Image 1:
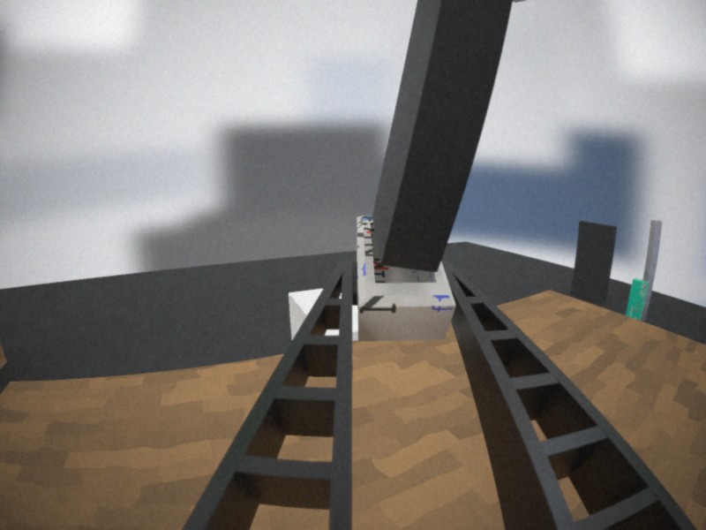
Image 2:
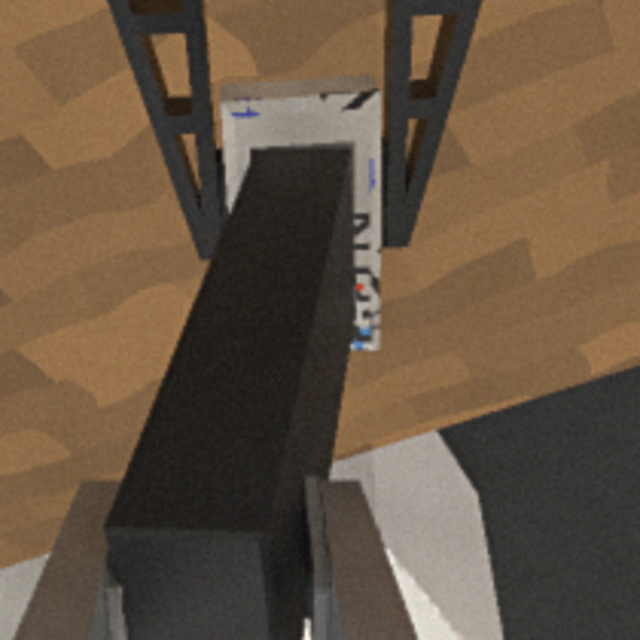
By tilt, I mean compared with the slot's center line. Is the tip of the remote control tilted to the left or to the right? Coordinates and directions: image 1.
The tip is tilted to the left.

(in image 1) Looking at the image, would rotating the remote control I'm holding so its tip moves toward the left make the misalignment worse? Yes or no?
Yes

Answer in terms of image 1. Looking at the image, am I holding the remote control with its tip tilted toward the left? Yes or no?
Yes

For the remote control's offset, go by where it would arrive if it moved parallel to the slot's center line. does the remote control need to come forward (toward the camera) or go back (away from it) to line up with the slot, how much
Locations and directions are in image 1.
back, 2.0 mm

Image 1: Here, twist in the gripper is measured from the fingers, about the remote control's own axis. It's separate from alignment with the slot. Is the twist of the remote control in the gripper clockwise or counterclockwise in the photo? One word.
counterclockwise

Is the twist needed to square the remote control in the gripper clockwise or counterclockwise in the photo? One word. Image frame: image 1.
clockwise

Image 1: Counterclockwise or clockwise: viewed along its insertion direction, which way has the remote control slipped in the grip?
It has slipped counterclockwise in the grip.

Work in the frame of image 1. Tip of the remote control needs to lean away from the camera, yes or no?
Yes

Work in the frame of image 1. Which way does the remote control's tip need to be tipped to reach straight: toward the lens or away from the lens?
Away from the lens, by 8.2°.
